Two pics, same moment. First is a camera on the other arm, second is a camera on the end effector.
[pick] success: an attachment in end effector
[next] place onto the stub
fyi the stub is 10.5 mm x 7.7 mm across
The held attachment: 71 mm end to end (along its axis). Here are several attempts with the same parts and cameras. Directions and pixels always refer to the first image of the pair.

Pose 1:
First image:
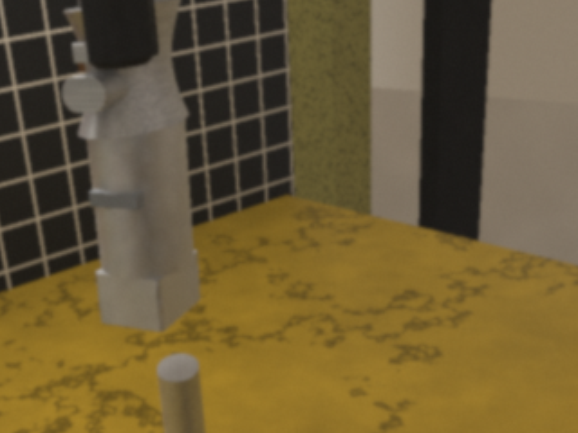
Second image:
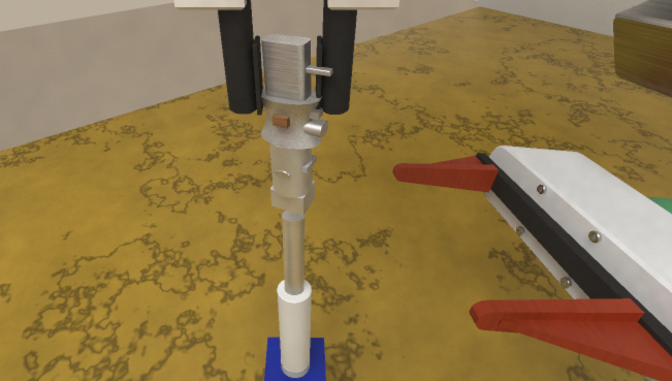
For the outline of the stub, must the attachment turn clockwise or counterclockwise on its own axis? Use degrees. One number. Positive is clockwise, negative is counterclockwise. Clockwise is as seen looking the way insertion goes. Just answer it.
-25

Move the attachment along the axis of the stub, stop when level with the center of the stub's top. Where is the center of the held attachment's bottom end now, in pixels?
(158, 368)

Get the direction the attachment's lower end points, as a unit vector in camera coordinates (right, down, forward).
[0.09, 0.92, 0.37]

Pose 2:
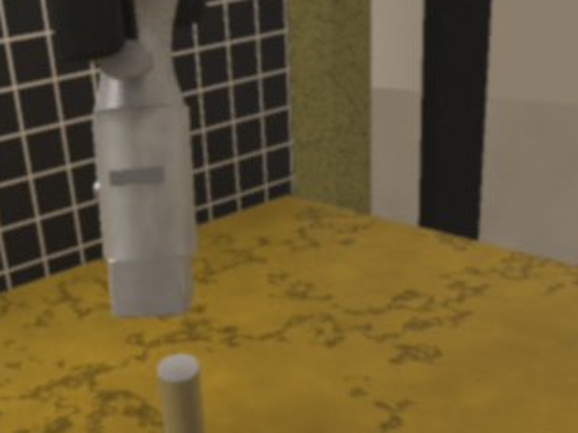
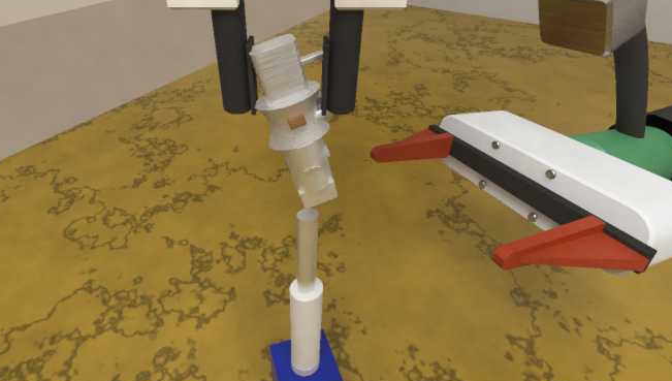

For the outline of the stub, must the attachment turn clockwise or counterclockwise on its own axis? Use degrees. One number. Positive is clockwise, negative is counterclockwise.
-3

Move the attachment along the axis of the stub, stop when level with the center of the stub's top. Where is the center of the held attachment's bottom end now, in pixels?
(162, 377)

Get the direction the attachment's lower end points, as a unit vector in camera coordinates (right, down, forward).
[0.07, 0.98, 0.16]

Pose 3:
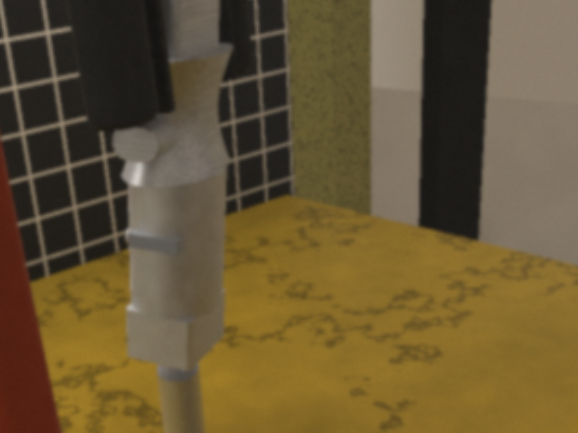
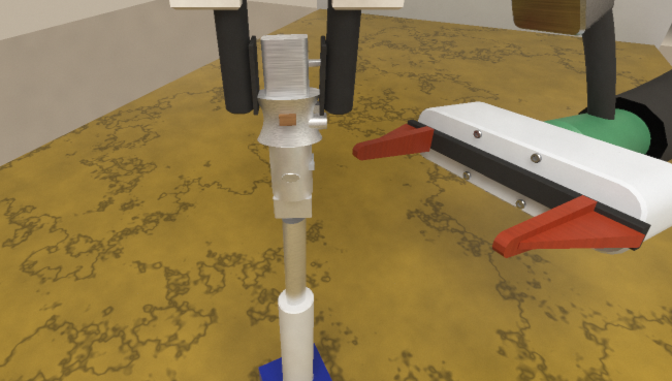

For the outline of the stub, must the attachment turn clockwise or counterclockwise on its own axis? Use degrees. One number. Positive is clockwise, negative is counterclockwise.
-24

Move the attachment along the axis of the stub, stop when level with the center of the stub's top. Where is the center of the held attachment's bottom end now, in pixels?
(178, 367)

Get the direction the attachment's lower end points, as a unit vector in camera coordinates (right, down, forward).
[0.02, 0.91, 0.42]
